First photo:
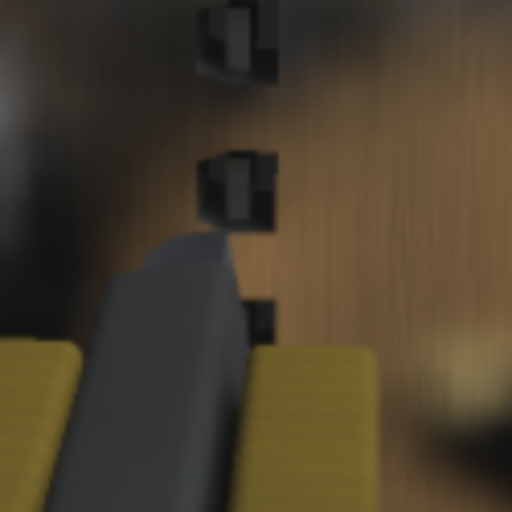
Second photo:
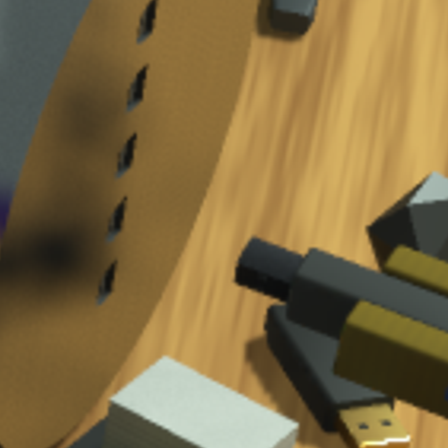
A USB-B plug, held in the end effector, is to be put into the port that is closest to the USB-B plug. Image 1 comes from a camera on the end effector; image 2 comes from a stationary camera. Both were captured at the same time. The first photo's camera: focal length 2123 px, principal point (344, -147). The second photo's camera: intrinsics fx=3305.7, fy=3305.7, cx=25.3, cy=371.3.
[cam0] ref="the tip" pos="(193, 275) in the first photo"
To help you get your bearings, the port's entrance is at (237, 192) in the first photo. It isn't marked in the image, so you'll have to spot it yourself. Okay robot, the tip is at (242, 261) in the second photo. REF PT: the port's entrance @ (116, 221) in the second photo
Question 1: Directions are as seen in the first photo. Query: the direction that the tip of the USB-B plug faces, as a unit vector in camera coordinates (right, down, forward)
[0.01, -0.23, 0.97]
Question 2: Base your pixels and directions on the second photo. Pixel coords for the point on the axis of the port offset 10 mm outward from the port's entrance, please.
(161, 238)
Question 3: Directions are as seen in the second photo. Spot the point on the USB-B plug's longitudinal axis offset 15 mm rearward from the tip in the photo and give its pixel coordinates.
(312, 288)
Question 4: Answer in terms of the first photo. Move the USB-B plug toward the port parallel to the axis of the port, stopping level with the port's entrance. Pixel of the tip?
(221, 164)
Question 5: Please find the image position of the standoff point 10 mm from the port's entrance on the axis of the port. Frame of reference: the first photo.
(228, 229)
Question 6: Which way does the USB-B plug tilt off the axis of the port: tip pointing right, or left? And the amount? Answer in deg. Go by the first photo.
1 degree left
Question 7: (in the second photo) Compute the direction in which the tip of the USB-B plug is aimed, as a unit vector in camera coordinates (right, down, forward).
[-0.90, -0.36, 0.26]
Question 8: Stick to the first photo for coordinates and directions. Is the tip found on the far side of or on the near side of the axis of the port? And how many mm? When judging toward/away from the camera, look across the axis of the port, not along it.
2.4 mm to the near side
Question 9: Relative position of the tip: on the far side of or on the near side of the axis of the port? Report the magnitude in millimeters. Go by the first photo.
2.4 mm to the near side
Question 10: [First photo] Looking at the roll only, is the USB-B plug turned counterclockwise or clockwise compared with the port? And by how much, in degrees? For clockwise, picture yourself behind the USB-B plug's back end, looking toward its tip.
9 degrees counterclockwise
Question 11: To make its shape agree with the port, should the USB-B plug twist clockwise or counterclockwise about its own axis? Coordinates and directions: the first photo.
clockwise
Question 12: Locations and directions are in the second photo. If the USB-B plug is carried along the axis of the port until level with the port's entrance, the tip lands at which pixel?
(114, 213)
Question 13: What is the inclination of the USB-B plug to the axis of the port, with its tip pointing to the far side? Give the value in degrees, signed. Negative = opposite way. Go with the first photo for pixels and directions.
-1
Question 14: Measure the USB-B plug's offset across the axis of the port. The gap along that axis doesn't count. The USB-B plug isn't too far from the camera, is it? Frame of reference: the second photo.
No, it isn't.
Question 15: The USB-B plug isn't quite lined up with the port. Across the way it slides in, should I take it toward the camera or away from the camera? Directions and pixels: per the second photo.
away
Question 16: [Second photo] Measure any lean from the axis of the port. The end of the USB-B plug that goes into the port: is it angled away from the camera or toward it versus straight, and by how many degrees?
Toward the camera, 2°
